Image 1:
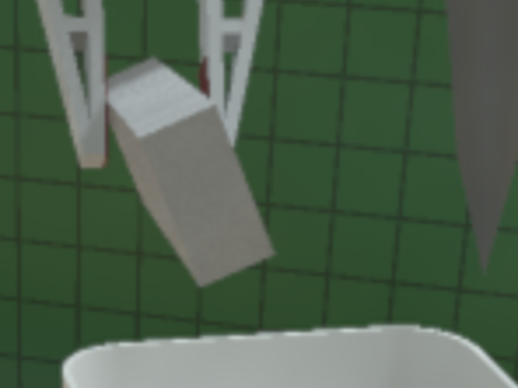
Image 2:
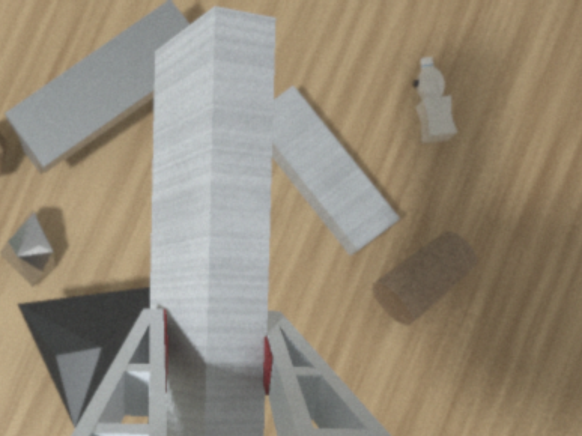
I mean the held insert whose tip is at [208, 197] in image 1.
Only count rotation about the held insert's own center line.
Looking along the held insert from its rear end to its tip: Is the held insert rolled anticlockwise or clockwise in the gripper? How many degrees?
Clockwise, 24°
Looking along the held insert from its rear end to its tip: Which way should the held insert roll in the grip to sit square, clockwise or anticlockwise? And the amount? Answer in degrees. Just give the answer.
Anticlockwise, 24°
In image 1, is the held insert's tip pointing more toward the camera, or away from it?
Toward
